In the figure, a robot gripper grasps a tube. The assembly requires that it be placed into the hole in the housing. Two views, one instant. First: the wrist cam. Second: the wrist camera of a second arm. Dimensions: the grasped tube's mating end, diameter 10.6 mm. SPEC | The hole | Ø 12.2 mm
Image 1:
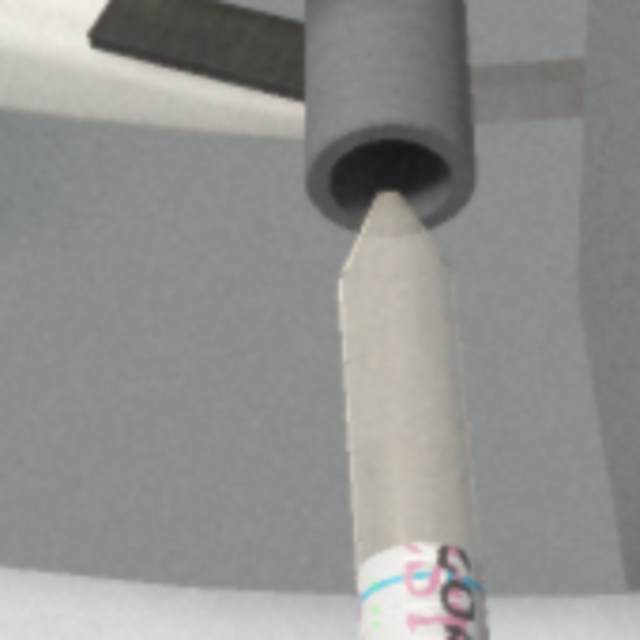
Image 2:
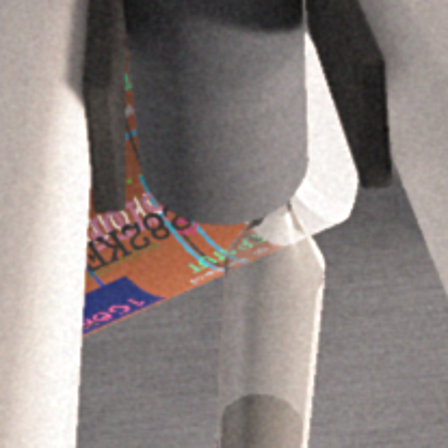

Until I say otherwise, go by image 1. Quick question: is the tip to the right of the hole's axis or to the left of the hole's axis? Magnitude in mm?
Left, 0.1 mm
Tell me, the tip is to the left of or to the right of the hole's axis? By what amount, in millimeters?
Left, 0.1 mm
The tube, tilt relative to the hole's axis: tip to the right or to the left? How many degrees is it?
Left, 2°
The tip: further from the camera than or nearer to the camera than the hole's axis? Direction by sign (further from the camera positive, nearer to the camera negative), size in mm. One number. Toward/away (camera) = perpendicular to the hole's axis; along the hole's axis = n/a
-5.2
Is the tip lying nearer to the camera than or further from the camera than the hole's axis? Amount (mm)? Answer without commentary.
Nearer, 5.2 mm
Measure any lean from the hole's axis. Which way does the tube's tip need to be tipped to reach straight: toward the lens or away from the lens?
Away from the lens, by 4°.
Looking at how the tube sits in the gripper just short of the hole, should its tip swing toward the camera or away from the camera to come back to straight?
Its tip should swing 4° away from the camera.
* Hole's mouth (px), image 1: (390, 182)
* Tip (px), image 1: (389, 199)
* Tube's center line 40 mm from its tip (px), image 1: (419, 574)
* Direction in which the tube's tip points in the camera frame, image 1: [-0.08, -0.85, 0.51]
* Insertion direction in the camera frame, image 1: [-0.04, -0.81, 0.58]
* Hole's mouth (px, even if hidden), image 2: (224, 160)
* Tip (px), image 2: (278, 205)
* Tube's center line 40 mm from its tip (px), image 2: (261, 436)
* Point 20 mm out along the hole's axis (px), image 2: (233, 293)
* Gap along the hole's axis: 7.0 mm
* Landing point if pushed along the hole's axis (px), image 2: (276, 156)
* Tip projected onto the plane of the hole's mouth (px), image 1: (388, 145)
